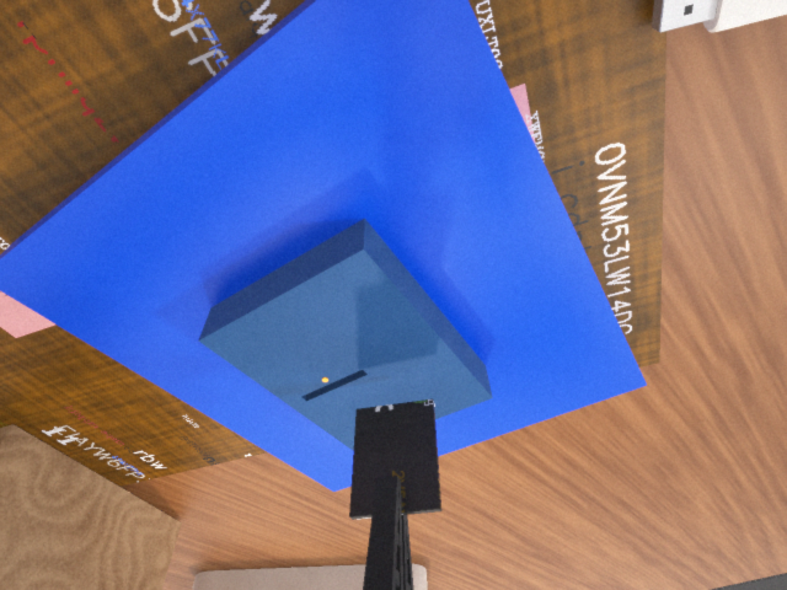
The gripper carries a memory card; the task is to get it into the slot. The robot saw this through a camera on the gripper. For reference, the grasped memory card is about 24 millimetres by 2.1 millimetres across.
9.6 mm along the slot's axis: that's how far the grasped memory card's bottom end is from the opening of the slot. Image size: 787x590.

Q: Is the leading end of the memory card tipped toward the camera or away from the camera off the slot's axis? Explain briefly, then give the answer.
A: If it were straight, the memory card would be seen about 55° from end-on
It's seen about 58° from end-on
Its rear end leans 58 - 55 = 3° away from the camera, so its leading end points toward the camera
Final answer: toward
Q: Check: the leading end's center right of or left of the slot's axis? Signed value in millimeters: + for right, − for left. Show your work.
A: Leading end at (394, 405), slot at (333, 385)
Gap along the axis ≈ 9.6 mm
Pushed straight in, it lands at (394, 380)
Its miss has a component of 60.3 px right
Scale that way ≈ 3.11 px/mm
Offset = 60.3 / 3.11 = 19.4 mm
Final answer: 19.4
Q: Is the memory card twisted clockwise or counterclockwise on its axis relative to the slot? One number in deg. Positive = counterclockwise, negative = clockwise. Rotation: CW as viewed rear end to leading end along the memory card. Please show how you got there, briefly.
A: Across its leading end, its midline runs from (357, 410) to (433, 400)
Matched to the slot, that would run from (362, 416) to (429, 393)
So it's rolled about 19° clockwise
Final answer: -19
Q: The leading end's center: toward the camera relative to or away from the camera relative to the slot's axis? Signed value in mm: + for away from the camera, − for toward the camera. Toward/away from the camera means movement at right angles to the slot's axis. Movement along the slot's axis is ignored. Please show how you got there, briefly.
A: Leading end at (394, 405), slot at (333, 385)
Gap along the axis ≈ 9.6 mm
Pushed straight in, it lands at (394, 380)
Its miss has a component of 7.0 px toward the camera
Scale that way ≈ 1.92 px/mm
Offset = 7.0 / 1.92 = 3.6 mm
Final answer: -3.6
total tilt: 3°
